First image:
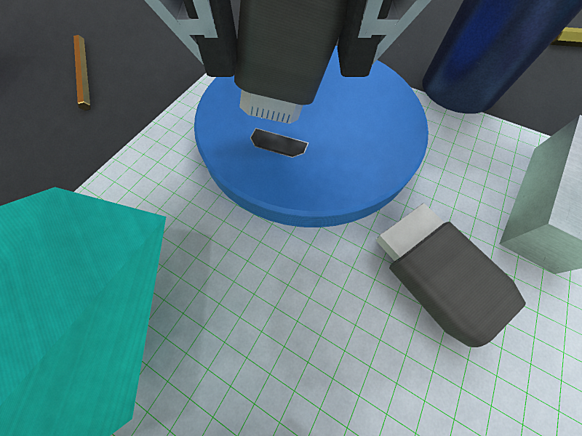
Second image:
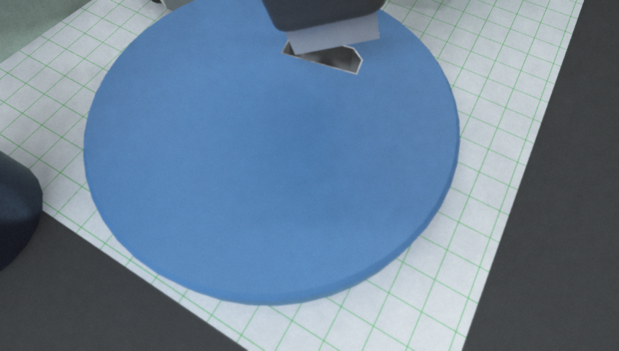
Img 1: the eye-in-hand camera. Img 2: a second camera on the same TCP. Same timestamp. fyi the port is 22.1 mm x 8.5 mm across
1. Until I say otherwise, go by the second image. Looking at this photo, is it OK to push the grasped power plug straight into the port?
Not yet. Swing the grasped power plug's upper end 15° right and 6° to the far side, pivoting on its lower end. Roll it 20° clockwise, as seen from its upper end. Move the grasped power plug 3 mm left and 5 mm to the far side. Then slide it straight in.
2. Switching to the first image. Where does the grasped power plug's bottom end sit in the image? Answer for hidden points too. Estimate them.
(269, 112)
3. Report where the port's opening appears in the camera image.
(277, 143)
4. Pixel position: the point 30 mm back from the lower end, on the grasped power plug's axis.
(292, 16)
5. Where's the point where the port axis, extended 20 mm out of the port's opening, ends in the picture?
(275, 100)
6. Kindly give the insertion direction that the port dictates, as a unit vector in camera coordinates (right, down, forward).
[0.00, 0.43, 0.90]
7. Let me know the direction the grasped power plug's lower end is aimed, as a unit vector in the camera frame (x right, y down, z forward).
[-0.26, 0.48, 0.84]
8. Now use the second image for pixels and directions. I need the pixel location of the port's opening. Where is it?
(323, 52)
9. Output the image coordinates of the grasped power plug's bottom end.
(335, 35)
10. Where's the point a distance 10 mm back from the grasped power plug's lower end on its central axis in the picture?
(327, 4)
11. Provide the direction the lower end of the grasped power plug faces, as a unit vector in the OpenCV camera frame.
[0.26, 0.34, 0.90]
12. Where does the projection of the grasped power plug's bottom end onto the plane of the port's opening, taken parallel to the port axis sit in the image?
(333, 65)
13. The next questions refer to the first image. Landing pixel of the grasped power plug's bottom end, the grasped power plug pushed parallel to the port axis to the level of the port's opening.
(271, 134)
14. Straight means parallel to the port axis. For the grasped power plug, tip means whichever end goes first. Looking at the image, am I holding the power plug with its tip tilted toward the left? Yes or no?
Yes
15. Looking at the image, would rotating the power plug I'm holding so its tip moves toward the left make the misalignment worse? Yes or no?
Yes
